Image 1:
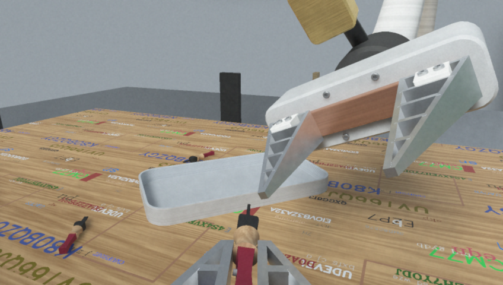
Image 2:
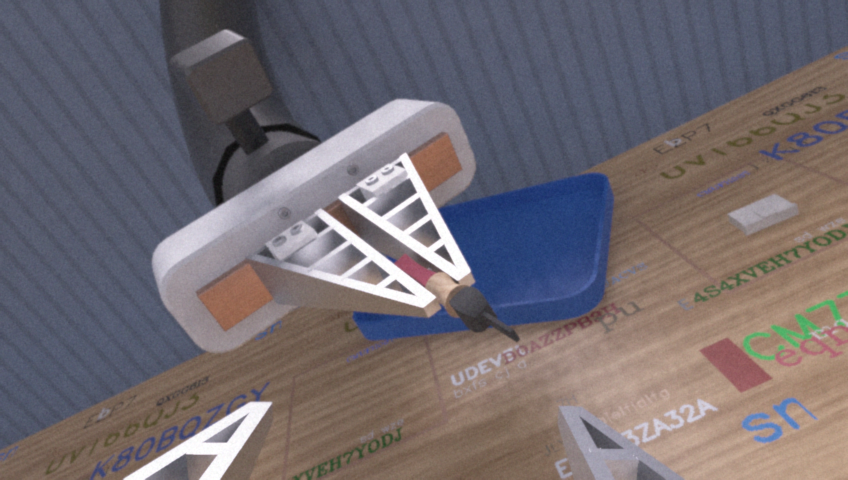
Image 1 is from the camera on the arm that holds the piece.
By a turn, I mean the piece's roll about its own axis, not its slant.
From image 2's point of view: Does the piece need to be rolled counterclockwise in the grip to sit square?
no
